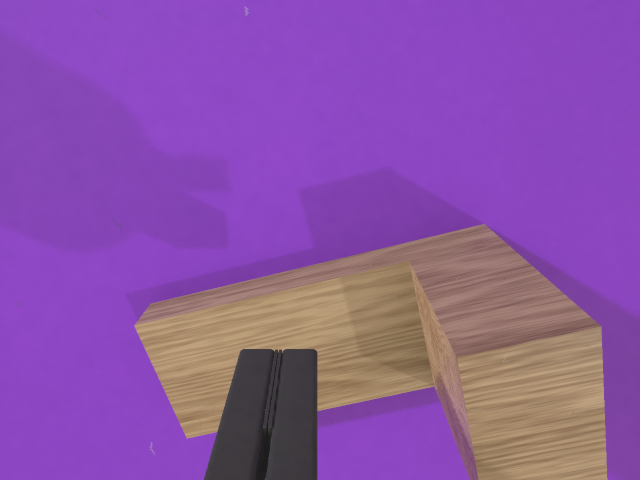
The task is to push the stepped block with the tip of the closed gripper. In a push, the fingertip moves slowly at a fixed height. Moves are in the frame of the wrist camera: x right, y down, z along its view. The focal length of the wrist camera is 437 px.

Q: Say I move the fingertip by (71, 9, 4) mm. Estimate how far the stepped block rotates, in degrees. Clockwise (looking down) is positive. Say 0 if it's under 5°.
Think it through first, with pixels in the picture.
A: The push goes from (279, 372) to (539, 401).
In the picture, it goes mostly right.
The center of mass is at (393, 346). Projected to the push's height, it's at (415, 426).
The push's line passes above the center of mass.
Pushing right, above the center of mass, turns it clockwise.
Answer: 17

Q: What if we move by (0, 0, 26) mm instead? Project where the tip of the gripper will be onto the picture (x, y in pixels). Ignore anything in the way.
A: (286, 348)

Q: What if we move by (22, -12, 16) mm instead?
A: (355, 316)

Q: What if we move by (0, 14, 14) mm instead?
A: (283, 406)

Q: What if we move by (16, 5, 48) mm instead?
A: (334, 346)
